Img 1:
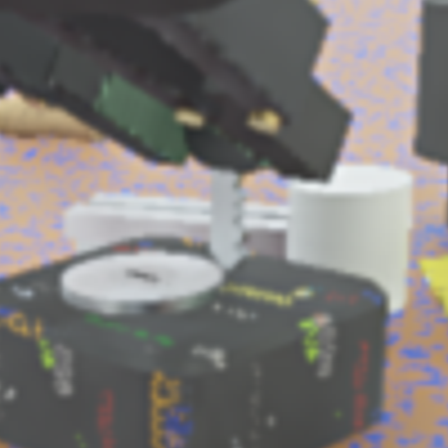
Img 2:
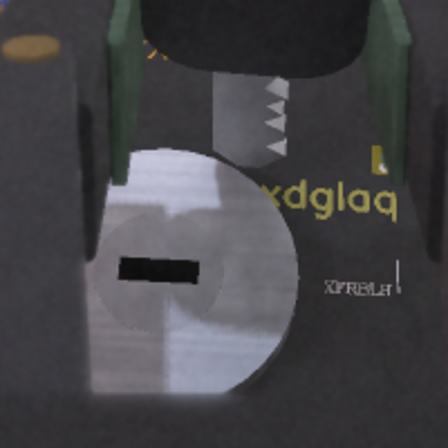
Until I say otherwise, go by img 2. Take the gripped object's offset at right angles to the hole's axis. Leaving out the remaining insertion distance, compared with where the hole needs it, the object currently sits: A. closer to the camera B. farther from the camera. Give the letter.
B
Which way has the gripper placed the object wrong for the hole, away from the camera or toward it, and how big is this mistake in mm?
Away from the camera, 14 mm.
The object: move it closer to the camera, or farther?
Closer
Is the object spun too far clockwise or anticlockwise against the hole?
clockwise
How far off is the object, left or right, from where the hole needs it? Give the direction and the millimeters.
10 mm right
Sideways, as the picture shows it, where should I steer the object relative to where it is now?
Further left
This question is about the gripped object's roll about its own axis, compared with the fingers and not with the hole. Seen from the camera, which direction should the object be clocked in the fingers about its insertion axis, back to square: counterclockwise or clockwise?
counterclockwise
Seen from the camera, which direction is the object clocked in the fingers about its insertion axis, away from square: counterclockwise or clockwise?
clockwise
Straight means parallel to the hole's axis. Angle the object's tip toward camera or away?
away
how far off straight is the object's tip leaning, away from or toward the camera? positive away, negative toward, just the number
-2°
